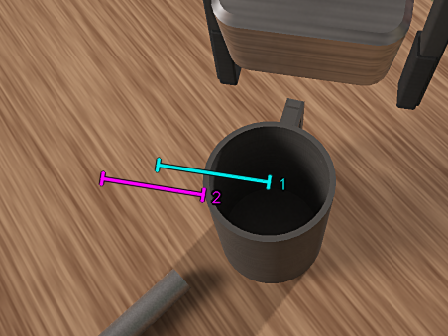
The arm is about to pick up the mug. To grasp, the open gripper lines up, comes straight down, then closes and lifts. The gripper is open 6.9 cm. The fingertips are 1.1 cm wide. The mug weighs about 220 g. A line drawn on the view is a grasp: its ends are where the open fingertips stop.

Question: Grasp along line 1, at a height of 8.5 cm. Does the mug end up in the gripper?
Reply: Yes.
